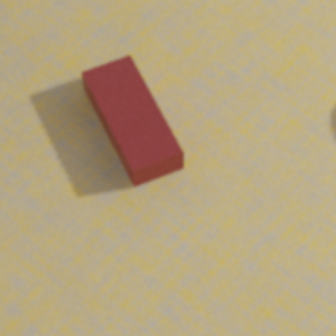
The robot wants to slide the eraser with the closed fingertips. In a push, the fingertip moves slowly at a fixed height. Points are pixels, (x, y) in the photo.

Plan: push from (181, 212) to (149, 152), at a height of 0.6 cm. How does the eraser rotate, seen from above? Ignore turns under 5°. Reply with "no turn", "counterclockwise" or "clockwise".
no turn
